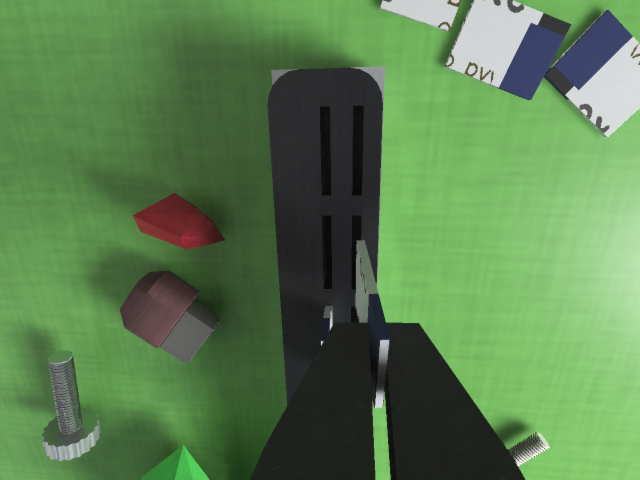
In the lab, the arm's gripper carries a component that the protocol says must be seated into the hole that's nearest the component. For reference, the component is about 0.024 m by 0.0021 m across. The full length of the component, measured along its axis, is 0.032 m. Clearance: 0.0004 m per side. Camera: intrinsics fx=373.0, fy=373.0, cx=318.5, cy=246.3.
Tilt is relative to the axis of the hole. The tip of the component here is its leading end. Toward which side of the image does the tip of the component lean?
Left

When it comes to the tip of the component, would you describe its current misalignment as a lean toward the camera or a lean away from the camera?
Toward

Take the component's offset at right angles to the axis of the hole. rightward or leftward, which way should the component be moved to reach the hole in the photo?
leftward
